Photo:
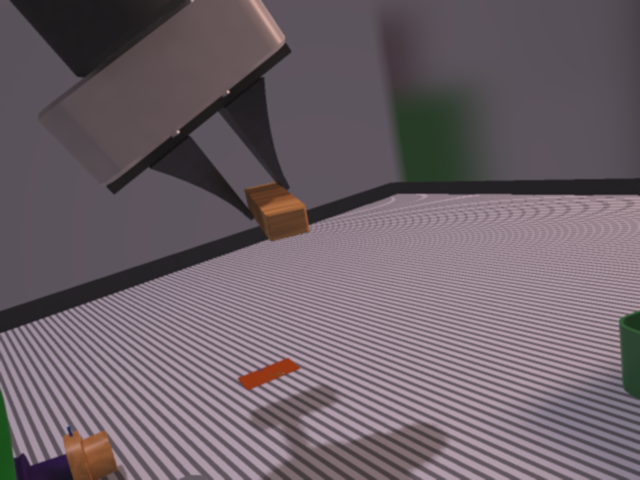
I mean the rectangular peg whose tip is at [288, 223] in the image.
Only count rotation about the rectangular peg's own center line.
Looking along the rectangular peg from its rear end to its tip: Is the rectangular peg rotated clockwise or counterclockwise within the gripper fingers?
counterclockwise
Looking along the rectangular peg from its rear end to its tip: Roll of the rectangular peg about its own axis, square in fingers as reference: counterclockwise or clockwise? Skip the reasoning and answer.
counterclockwise
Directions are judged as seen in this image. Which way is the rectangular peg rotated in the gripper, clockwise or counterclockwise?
clockwise
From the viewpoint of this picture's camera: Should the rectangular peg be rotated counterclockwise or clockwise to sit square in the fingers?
counterclockwise
